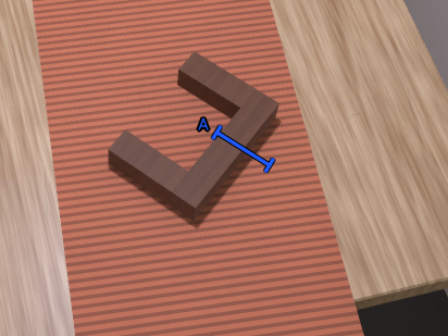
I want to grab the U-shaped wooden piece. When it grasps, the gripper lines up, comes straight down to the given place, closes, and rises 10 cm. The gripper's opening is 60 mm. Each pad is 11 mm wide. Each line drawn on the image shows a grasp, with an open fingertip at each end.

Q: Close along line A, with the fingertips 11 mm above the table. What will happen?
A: It's held firmly, and lifts cleanly.
